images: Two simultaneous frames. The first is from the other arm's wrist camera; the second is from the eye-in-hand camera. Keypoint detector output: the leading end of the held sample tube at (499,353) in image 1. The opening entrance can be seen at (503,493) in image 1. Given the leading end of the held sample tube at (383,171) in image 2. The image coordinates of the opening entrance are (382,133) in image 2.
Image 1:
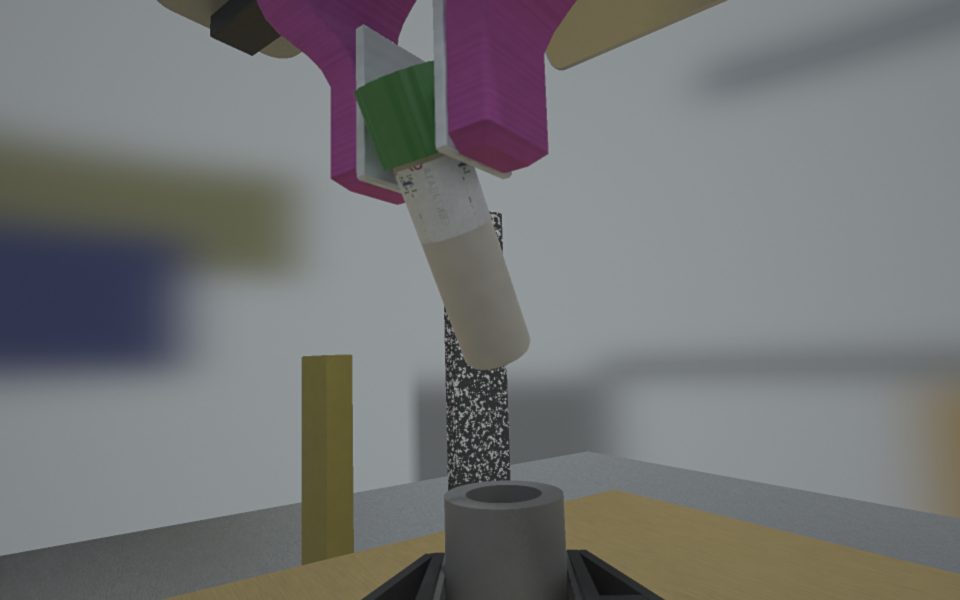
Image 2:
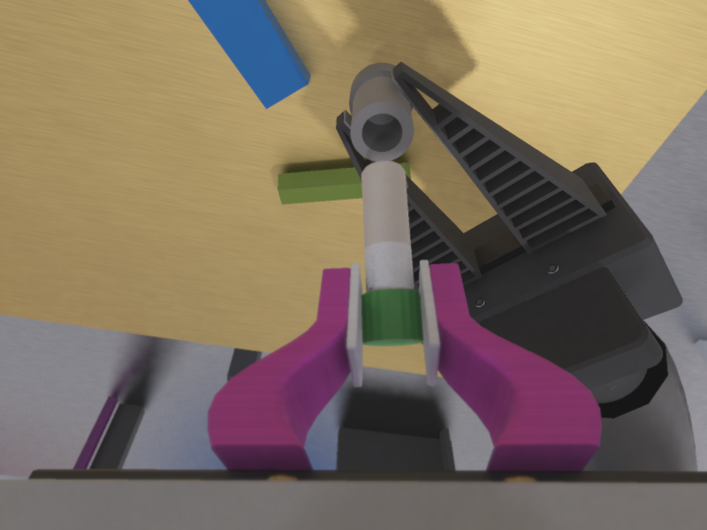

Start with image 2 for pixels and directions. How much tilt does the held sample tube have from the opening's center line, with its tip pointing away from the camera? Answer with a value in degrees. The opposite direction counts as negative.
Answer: -29
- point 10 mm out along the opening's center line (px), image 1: (501,434)
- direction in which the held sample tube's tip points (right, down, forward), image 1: [0.31, 0.90, 0.31]
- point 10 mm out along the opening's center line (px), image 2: (382,148)
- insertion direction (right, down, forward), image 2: [0.04, -0.69, 0.73]
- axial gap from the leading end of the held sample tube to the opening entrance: 24.1 mm
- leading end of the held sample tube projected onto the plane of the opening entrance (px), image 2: (381,132)
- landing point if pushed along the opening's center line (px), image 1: (503,493)
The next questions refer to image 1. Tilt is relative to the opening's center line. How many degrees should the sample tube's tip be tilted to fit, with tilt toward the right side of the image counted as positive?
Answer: -16°
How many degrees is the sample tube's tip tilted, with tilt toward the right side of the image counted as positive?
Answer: 16°
